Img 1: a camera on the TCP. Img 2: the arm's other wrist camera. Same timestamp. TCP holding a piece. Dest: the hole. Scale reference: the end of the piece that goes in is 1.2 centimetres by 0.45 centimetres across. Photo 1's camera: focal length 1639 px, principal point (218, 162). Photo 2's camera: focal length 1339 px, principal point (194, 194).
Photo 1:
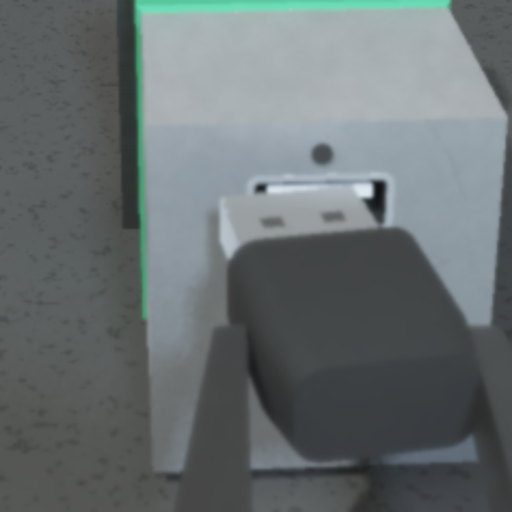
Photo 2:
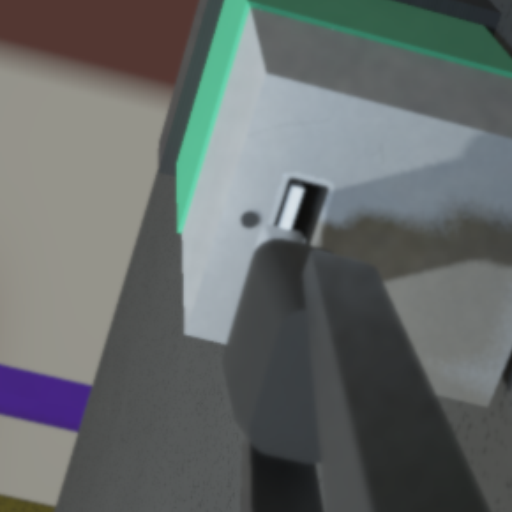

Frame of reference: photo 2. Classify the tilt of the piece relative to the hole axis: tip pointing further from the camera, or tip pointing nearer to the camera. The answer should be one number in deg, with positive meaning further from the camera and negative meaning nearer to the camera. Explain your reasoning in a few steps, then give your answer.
If it were straight, the piece would be seen about 26° from end-on
It's seen about 19° from end-on
Its rear end leans 26 - 19 = 7° nearer to the camera, so its tip points further from the camera
So: 7
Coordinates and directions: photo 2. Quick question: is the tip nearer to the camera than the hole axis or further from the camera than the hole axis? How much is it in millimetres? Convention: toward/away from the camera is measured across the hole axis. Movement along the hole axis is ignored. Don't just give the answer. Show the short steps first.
Photo 2: tip at (266, 278), hole at (293, 230)
Photo 1: tip at (286, 212), hole at (320, 204)
Let g be the gap along the axis, d the offset away from photo 2's camera, and s the offset to the right in photo 2
s ≈ -3.9 mm
In photo 2 it looks 4.5 mm out along the axis: 0.41 g + 0.91 d + 0.03 s = 4.5
In photo 1 it looks -3.1 mm across the axis (right is positive): -0.98 d + 0.22 s = -3.1
Solving: g = 6.2 mm, d = 2.3 mm
So: 2.3 mm further
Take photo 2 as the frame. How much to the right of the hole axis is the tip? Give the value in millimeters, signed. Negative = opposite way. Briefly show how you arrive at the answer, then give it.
Tip at (266, 278), hole at (293, 230)
Gap along the axis ≈ 6.4 mm
Pushed straight in, it lands at (263, 254)
Its miss has a component of 34.4 px to the left
Scale that way ≈ 8.85 px/mm
Offset = 34.4 / 8.85 = 3.9 mm
So: -3.9
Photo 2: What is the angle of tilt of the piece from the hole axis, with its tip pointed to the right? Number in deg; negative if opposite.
-4
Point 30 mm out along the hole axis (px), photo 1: (365, 381)
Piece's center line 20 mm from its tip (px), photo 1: (346, 330)
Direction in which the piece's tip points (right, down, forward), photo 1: [-0.20, -0.42, 0.88]
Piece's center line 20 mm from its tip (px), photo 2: (291, 343)
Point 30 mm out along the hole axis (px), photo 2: (322, 359)
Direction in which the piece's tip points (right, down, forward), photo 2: [-0.06, -0.25, 0.97]
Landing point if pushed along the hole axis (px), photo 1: (280, 181)
